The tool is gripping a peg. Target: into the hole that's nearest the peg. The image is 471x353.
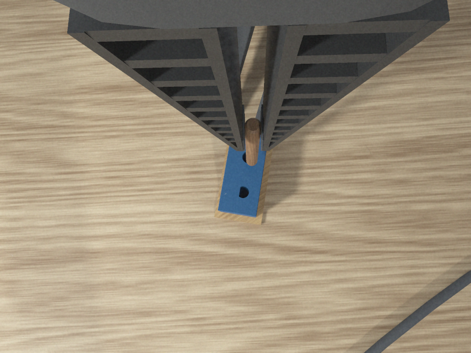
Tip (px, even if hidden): x=251, y=160
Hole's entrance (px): x=248, y=156
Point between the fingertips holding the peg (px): x=252, y=134
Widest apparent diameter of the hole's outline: 12 px
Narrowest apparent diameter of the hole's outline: 12 px
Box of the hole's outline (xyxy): [242, 150, 255, 163]
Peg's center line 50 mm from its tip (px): x=252, y=139
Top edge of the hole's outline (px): x=248, y=150
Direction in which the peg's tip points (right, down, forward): [0.04, 0.18, 0.98]
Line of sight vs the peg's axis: 13.3°
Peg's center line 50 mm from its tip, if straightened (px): x=251, y=141
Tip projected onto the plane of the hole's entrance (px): x=251, y=163
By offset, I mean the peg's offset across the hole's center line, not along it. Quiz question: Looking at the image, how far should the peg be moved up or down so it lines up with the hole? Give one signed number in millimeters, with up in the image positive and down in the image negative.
+5.1 mm
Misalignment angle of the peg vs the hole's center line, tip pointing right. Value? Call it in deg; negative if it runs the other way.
-0.4
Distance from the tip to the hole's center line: 5.6 mm
